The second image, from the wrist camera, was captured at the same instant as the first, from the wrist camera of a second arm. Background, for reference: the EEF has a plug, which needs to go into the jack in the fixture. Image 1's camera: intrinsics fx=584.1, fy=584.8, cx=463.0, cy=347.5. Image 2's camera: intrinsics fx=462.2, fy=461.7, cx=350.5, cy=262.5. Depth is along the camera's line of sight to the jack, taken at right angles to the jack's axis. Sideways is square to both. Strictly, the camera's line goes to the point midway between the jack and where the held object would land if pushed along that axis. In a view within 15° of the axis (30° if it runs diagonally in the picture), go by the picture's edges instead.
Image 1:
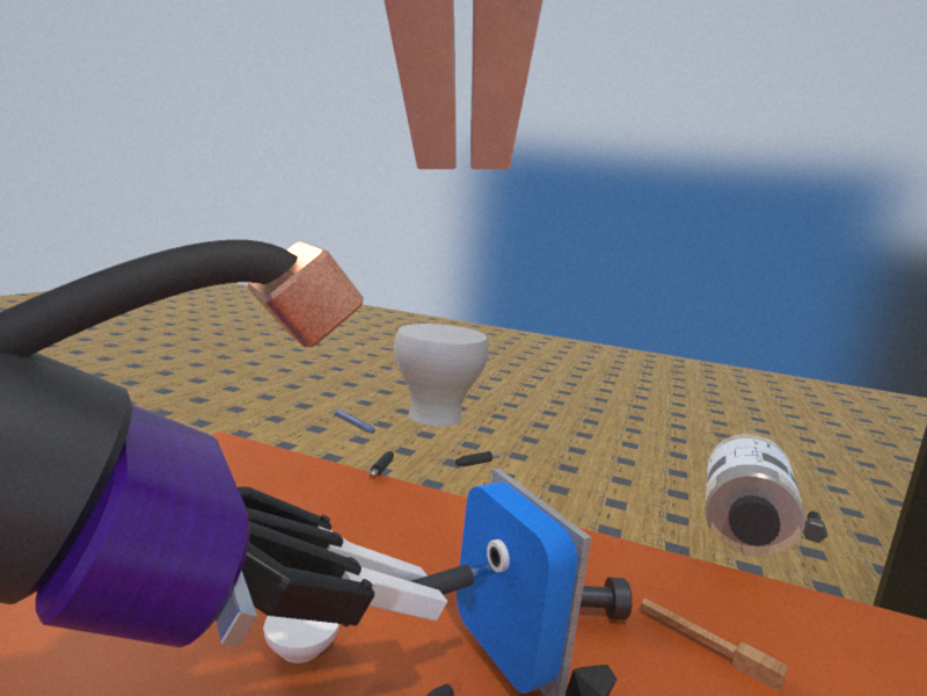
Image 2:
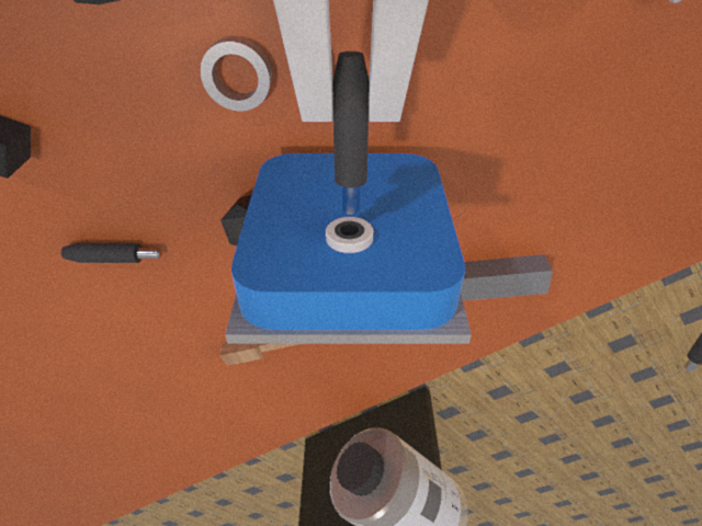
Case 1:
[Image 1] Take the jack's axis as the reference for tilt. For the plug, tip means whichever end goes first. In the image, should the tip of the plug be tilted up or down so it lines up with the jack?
down

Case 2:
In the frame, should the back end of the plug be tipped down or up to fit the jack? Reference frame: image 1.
up

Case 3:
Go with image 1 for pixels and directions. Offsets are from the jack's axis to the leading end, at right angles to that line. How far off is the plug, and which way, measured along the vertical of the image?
4.3 mm toward the bottom

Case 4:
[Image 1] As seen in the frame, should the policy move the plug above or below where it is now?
Above

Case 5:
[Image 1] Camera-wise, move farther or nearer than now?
Nearer

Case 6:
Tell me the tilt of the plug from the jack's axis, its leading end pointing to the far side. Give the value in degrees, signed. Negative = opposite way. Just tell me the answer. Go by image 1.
-2
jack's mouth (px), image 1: (495, 556)
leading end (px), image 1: (487, 568)
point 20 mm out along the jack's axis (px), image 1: (459, 566)
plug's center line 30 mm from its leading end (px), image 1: (432, 586)
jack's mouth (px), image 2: (349, 229)
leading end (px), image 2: (350, 211)
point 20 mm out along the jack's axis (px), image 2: (349, 173)
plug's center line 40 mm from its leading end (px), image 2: (351, 82)
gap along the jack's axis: 3.1 mm
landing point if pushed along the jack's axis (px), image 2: (350, 218)
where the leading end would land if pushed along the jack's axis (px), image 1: (493, 567)

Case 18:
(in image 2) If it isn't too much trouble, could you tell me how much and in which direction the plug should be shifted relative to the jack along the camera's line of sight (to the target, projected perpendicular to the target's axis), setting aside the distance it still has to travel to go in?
5.9 mm toward the camera

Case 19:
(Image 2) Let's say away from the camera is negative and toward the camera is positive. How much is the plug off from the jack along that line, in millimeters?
-5.9 mm
